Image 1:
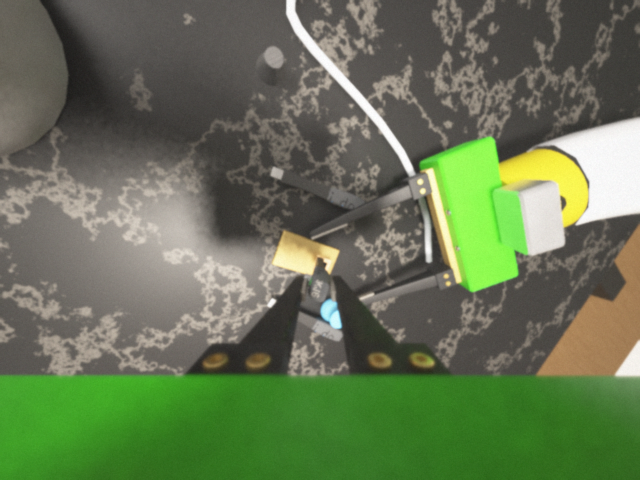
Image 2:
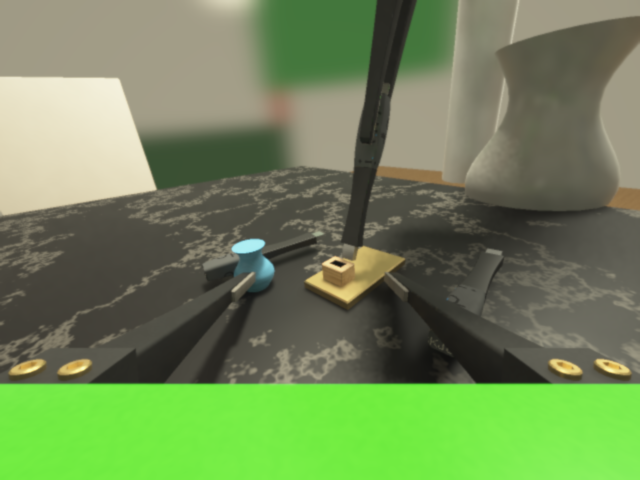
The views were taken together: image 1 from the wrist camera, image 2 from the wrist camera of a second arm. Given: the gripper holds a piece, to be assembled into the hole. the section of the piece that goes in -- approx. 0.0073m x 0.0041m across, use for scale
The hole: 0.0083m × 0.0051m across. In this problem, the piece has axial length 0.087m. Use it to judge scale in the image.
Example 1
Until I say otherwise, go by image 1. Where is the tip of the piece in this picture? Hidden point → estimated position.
[318, 262]
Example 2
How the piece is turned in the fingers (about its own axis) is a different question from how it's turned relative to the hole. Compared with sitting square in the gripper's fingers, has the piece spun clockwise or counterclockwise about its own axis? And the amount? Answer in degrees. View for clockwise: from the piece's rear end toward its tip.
Unclear from this view: probably between 26° clockwise and 5° counterclockwise. A closer look or another angle would help.
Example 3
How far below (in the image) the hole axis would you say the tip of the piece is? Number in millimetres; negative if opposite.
-4.9
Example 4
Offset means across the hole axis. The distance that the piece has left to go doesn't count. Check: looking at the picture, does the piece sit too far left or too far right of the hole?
Too far left
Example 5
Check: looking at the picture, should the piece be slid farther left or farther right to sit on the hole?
Farther right
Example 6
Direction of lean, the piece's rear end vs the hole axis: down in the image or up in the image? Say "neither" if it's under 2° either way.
Up
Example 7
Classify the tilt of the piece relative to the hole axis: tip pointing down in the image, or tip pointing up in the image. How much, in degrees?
8° down
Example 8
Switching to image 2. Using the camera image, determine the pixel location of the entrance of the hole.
[337, 263]
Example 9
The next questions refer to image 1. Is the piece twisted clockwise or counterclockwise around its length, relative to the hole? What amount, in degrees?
Can't tell exactly from this view: probably between 5° clockwise and 27° counterclockwise. A closer look or another angle would help.
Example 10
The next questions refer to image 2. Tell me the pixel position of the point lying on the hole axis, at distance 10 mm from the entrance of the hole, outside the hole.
[336, 247]
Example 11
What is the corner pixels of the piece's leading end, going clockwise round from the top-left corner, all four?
[341, 257], [345, 257], [355, 260], [352, 261]
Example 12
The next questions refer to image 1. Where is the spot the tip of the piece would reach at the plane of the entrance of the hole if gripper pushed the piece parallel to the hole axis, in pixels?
[318, 261]
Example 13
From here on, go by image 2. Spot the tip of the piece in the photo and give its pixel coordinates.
[348, 259]
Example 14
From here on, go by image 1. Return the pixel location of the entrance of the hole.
[323, 266]
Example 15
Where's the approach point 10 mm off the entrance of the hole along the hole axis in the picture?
[327, 269]
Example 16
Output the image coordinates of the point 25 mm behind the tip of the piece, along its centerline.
[318, 267]
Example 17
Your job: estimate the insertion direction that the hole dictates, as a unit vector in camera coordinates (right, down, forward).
[-0.32, -0.23, 0.92]
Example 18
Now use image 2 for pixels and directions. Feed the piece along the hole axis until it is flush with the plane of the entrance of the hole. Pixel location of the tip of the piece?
[348, 260]
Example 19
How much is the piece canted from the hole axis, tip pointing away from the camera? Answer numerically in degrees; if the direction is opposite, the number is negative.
-15
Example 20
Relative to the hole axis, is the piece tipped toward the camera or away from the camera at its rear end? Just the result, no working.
Away
